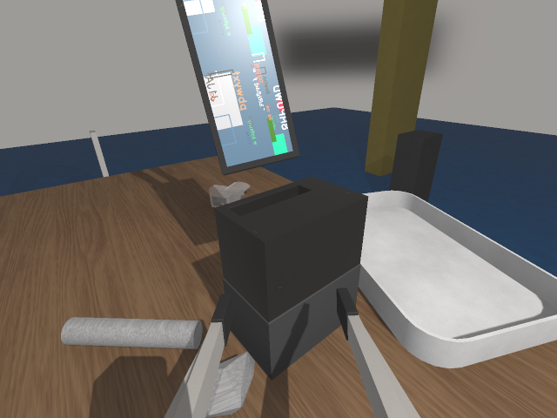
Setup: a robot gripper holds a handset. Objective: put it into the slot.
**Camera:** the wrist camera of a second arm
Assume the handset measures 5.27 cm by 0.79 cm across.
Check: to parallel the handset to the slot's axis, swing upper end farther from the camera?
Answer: No

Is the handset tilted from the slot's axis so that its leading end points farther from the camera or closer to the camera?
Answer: Closer

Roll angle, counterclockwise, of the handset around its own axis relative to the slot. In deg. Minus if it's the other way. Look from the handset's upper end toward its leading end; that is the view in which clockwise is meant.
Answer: -24

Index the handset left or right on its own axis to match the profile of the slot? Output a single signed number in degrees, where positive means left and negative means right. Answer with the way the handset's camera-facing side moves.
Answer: -24

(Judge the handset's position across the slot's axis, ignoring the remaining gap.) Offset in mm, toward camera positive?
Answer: -14 mm

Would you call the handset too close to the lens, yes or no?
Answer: No

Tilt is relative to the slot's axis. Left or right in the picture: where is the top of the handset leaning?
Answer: Left

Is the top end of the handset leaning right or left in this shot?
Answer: Left.

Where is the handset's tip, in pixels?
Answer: [261, 166]

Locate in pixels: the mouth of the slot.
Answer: [272, 198]

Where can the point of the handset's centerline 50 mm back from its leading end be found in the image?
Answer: [242, 88]

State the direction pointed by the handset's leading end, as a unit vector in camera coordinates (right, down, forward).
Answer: [0.22, 0.95, 0.21]

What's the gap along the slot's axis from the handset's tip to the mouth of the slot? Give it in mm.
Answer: 18 mm

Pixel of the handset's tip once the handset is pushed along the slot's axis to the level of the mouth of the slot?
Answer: [262, 190]
